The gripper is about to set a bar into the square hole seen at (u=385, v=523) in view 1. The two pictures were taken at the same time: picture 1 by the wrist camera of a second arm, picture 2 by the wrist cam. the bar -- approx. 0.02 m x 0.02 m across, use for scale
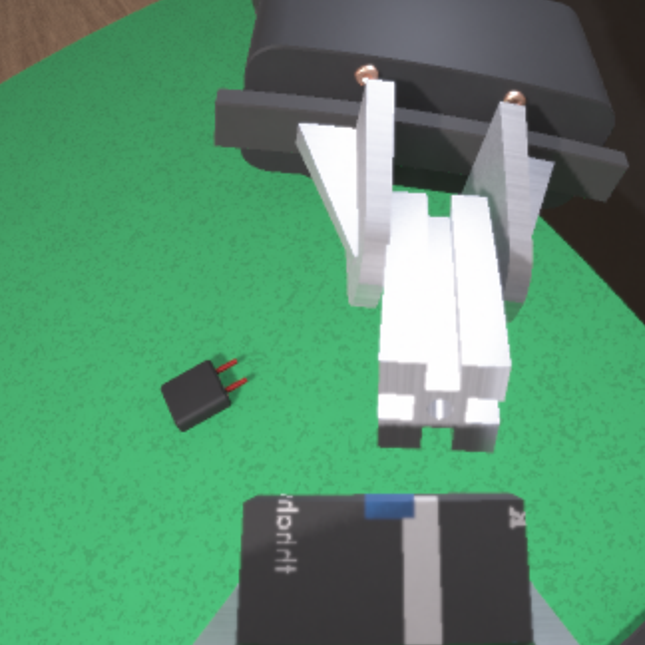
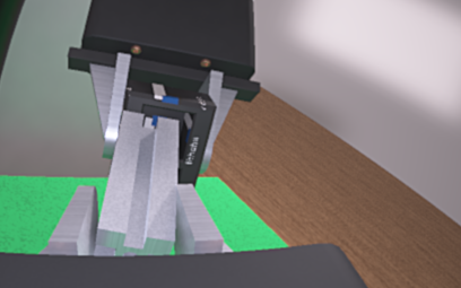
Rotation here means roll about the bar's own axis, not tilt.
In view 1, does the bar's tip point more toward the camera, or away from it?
Toward

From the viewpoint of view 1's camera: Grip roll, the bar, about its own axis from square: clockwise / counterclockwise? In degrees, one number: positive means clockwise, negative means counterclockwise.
-9
